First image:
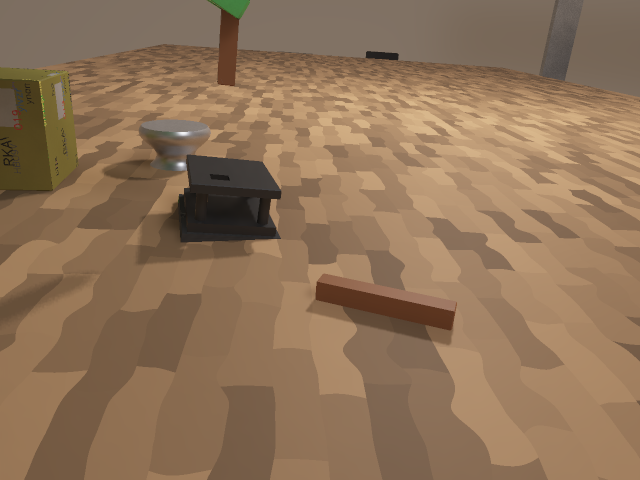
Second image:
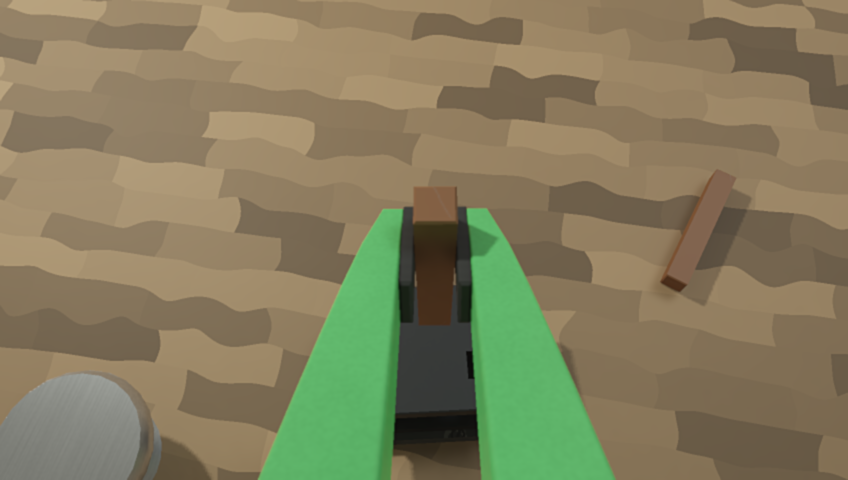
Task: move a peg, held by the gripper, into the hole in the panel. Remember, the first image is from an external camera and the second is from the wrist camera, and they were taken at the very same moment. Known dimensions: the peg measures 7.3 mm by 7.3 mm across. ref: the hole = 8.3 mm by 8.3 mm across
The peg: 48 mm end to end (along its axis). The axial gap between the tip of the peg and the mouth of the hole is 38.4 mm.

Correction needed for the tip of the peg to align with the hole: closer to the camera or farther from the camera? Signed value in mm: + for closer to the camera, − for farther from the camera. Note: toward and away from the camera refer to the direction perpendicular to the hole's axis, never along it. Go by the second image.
-2
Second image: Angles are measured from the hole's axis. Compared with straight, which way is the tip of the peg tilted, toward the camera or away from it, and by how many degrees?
Away from the camera, 2°
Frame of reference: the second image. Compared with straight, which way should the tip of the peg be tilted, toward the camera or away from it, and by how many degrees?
Toward the camera, 2°
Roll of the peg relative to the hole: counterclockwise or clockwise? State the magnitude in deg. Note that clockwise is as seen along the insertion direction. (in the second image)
3° clockwise
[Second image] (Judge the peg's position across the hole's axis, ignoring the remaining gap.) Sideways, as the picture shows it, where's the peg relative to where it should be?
Too far left
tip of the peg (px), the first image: (225, 84)
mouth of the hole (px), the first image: (219, 177)
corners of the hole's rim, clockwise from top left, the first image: (209, 173), (228, 175), (230, 180), (211, 179)
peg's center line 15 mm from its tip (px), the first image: (228, 48)
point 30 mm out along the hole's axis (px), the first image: (226, 108)
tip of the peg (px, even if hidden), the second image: (434, 311)
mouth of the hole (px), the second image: (481, 364)
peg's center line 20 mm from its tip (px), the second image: (434, 274)
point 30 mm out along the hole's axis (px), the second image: (489, 323)
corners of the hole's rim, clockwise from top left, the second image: (465, 351), (494, 349), (497, 377), (468, 379)
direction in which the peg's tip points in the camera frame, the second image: [0.01, 0.47, 0.88]
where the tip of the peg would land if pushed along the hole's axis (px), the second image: (434, 365)
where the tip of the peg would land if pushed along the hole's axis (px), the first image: (217, 169)
